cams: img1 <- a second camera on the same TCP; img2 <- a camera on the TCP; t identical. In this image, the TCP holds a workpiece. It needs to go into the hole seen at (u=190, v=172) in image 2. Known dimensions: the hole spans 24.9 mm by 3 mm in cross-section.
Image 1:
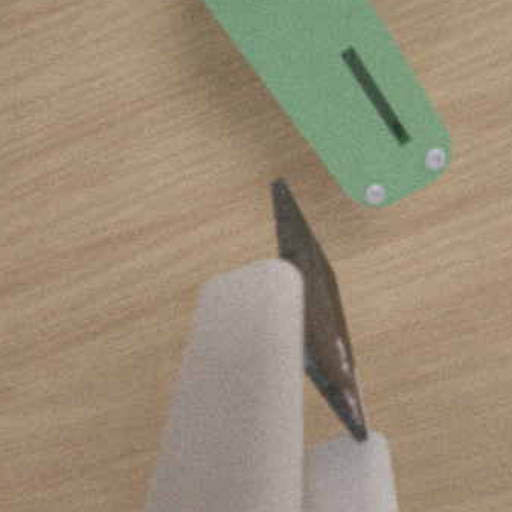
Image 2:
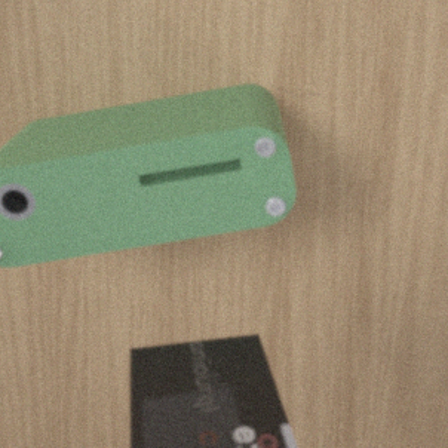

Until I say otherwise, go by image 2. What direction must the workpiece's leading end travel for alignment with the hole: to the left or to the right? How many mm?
left, 6.4 mm
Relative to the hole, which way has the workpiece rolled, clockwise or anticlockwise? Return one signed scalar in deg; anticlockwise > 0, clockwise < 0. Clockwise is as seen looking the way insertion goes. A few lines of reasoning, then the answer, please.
Across its leading end, its midline runs from (129, 352) to (258, 337)
Matched to the hole, that would run from (131, 364) to (257, 326)
So it's rolled about 12° clockwise
Answer: -12
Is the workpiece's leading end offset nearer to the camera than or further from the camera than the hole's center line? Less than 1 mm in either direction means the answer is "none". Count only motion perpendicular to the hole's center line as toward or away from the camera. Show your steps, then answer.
Image 2: leading end at (195, 344), hole at (190, 172)
Image 1: leading end at (305, 230), hole at (377, 99)
Let g be the gap along the axis, d the offset away from image 2's camera, and s the offset to the right in image 2
s ≈ 6.4 mm
In image 2 it looks 30.9 mm out along the axis: 0.43 g + 0.9 d - 0.05 s = 30.9
In image 1 it looks -18.5 mm across the axis (right is positive): -0.99 d - 0.12 s = -18.5
Solving: g = 35.1 mm, d = 17.9 mm
Answer: further
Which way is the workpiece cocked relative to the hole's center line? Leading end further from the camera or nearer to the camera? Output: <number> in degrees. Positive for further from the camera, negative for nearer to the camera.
4
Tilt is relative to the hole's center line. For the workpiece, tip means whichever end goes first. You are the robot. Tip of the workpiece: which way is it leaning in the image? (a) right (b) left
b
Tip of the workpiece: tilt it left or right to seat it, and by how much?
Right by 11°
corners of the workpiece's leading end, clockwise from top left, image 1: (270, 181), (282, 176), (335, 273), (324, 276)
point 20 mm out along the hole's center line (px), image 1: (390, 134)
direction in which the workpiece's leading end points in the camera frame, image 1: [-0.11, -0.65, 0.76]
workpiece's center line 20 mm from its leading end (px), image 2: (211, 437)
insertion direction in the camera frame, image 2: [-0.01, -0.28, 0.96]
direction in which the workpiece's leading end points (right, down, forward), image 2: [-0.21, -0.24, 0.95]
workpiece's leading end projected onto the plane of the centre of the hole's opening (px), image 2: (206, 241)
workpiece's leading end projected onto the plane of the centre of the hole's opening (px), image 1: (304, 147)
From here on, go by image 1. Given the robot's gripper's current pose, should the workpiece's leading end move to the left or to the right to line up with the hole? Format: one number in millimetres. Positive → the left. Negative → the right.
-17.2
